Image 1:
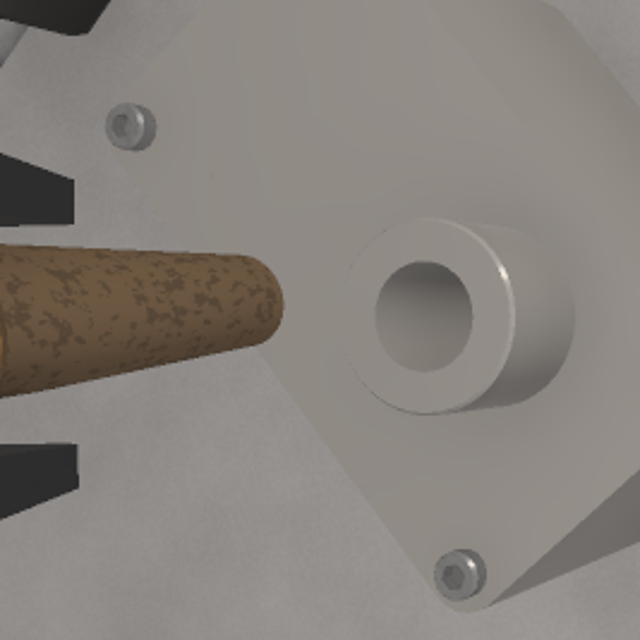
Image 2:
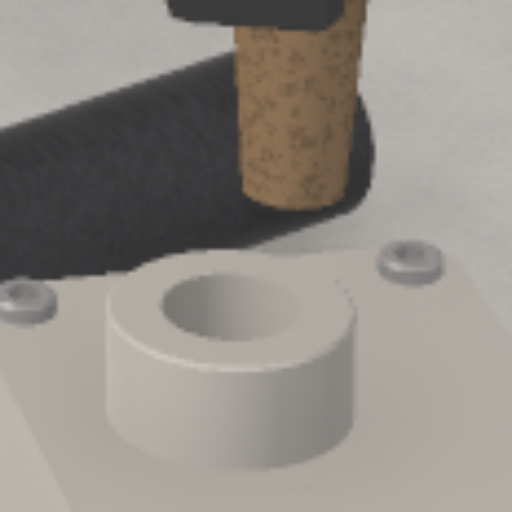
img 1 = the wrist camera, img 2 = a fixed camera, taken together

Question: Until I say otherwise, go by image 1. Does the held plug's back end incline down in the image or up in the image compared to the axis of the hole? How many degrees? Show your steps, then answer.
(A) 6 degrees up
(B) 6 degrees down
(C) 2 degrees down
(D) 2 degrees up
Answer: Tip at (243, 300)
20 mm back along its center line: (10, 319)
If it were straight, that would be at (3, 296)
The difference has a component of 23.2 px down in the image
At about 11.84 px/mm, that's 23.2 / 11.84 = 2.0 mm
Its back end leans asin(2.0 / 20) = 6° that way, so its tip points up in the image
Answer: B
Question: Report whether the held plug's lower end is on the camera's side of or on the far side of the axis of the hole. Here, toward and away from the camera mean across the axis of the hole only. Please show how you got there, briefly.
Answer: Image 1: tip at (243, 300), hole at (423, 316)
Image 2: tip at (293, 189), hole at (230, 307)
Let g be the gap along the axis, d the offset away from image 1's camera, and s the offset downward in image 1
s ≈ -1.6 mm
In image 1 it looks 16.0 mm out along the axis: 0.68 g + 0.74 d + 0.01 s = 16.0
In image 2 it looks 11.6 mm out along the axis: 0.87 g - 0.2 d + 0.44 s = 11.6
Solving: g = 15.8 mm, d = 7.1 mm
Answer: far side
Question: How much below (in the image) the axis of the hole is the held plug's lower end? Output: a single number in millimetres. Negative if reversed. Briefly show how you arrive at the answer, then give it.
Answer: Tip at (243, 300), hole at (423, 316)
Gap along the axis ≈ 15.8 mm
Pushed straight in, it lands at (372, 303)
Its miss has a component of 13.2 px up in the image
Scale that way ≈ 8.12 px/mm
Offset = 13.2 / 8.12 = 1.6 mm
Answer: -1.6
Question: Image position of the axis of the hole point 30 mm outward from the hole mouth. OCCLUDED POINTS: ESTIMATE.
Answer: (151, 316)
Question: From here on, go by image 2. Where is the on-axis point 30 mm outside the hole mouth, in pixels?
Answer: (234, 37)
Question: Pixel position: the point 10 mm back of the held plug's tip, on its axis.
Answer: (296, 94)
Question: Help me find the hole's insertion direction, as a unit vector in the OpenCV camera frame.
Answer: [0.05, 0.93, 0.35]
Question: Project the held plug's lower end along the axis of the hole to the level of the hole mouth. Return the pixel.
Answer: (291, 331)
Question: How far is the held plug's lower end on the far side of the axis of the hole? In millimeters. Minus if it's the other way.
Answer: -4.5
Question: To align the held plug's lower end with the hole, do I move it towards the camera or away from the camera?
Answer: away
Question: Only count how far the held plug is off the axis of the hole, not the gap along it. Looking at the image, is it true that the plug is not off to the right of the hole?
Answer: No
